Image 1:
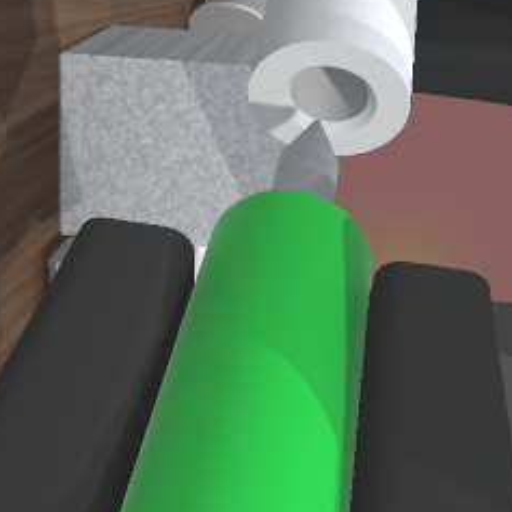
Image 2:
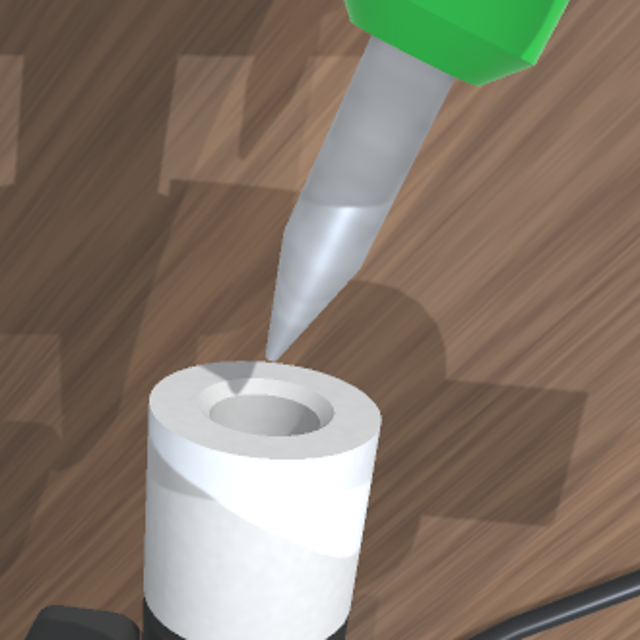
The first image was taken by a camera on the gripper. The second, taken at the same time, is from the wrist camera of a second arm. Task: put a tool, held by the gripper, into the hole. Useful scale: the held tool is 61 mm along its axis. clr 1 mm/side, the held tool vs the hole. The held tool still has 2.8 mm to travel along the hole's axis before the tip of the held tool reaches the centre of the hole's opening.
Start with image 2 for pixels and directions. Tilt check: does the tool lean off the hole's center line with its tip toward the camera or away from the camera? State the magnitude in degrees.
0 deg
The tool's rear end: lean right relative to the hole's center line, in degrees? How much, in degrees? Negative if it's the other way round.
19
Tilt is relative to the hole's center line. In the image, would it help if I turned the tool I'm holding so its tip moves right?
Yes
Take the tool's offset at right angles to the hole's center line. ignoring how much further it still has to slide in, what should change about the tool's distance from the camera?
make it closer
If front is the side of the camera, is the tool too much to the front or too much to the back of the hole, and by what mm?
Too much to the back, 0.7 mm.
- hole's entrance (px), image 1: x=328, y=101
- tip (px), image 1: x=317, y=123
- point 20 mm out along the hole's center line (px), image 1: x=301, y=293
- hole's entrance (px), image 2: x=265, y=405
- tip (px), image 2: x=270, y=358
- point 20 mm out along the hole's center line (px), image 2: x=301, y=40
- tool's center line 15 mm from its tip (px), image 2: x=387, y=112
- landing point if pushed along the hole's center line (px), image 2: x=266, y=400
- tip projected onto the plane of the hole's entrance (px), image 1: x=320, y=100
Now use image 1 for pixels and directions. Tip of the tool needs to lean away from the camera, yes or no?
No
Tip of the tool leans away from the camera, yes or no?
Yes
